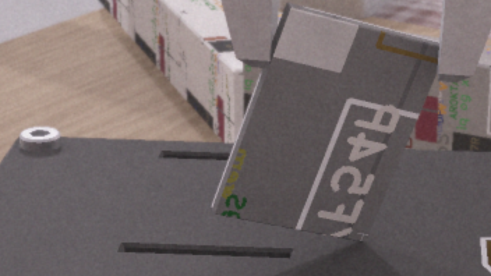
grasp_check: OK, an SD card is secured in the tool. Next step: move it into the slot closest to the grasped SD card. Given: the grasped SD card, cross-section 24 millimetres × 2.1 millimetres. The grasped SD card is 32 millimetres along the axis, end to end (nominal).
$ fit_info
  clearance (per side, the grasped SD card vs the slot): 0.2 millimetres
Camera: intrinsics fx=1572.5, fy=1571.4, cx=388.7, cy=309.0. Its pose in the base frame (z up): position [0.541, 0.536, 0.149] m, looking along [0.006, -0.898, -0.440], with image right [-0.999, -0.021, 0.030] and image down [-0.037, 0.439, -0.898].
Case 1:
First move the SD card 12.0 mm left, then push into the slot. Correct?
Not yet. Tilt the SD card's top 19 degrees left and 3 degrees farther from the camera, pivoting on its lower end. Twist it 21 degrees clockwise, as seen from its top. Then make that move, and push it straight in.

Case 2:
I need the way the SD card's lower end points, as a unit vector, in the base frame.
[0.34, -0.02, -0.94]

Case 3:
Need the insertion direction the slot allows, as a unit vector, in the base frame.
[0.00, 0.00, -1.00]

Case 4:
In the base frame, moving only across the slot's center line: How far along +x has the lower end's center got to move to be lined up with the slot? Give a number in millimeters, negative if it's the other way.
11.9

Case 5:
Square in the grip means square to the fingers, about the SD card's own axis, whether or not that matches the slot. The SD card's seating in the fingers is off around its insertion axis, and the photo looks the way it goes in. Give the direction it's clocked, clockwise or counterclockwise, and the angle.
counterclockwise, 22°

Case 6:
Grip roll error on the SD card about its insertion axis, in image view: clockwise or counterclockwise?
counterclockwise
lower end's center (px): (289, 225)
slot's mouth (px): (206, 250)
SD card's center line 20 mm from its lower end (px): (337, 103)
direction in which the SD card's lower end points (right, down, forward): [-0.36, 0.83, 0.43]
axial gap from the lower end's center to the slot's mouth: 3.9 mm
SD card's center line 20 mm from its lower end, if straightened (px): (289, 93)
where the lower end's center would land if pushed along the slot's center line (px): (289, 250)
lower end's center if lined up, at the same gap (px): (206, 225)
